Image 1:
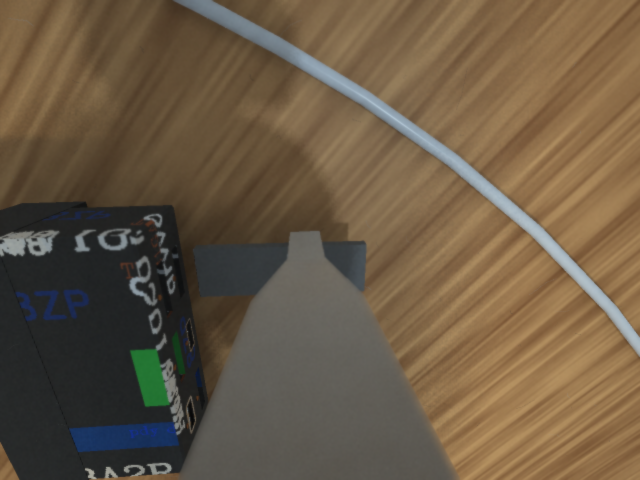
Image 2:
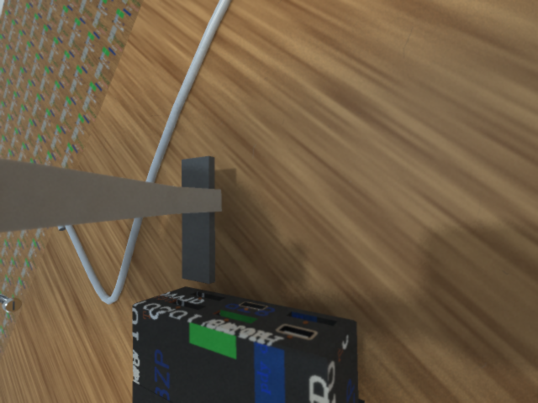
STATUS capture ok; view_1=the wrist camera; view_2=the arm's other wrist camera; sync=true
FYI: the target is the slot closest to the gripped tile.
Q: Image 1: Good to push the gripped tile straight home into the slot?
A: Not yet. Shift the gripped tile 4.7 mm away from the camera. Then guide it straight in.
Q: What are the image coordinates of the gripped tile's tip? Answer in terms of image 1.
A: [198, 271]
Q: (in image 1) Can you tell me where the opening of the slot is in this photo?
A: [178, 272]
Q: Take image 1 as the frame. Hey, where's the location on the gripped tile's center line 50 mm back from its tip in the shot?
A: [330, 267]
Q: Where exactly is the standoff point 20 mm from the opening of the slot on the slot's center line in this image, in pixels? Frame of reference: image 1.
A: [230, 270]
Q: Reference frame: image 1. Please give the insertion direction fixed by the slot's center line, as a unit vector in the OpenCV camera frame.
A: [-1.00, 0.04, -0.05]
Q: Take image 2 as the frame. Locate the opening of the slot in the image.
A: [207, 296]
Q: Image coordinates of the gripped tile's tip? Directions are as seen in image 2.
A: [198, 280]
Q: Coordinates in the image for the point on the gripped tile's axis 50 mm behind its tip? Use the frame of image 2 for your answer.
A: [197, 183]
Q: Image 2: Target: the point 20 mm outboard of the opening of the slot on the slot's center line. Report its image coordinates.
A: [206, 257]
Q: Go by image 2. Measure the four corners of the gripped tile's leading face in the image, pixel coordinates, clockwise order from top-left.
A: [182, 278], [188, 276], [215, 282], [209, 284]
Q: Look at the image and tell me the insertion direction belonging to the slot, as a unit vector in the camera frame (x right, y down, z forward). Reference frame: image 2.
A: [0.02, 1.00, -0.01]
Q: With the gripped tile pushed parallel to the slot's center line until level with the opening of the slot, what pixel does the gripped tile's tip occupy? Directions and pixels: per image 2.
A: [198, 297]
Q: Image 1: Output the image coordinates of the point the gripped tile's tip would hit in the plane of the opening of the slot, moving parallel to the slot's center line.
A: [173, 272]
